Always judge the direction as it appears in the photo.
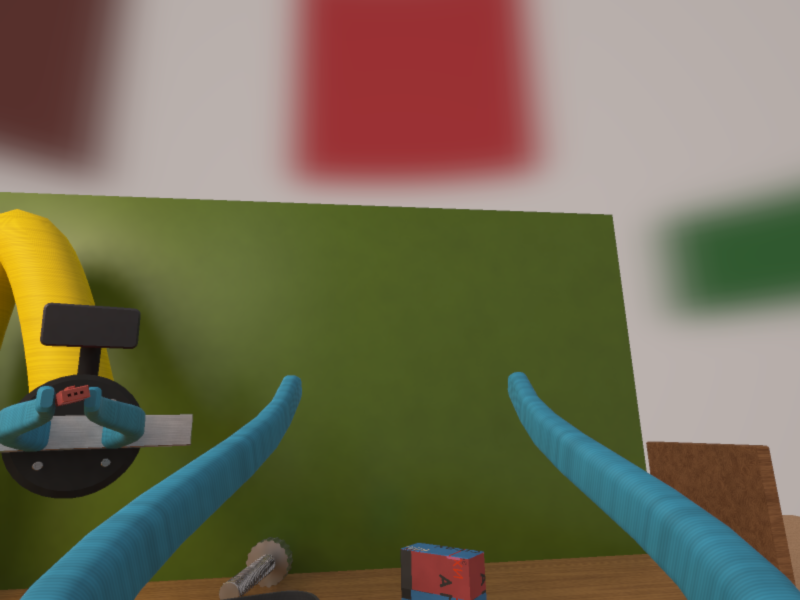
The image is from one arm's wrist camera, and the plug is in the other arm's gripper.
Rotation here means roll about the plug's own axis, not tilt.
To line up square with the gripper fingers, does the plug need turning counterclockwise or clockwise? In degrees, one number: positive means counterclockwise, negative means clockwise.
-16
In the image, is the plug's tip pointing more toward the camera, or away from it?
Toward
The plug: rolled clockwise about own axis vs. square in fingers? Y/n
No
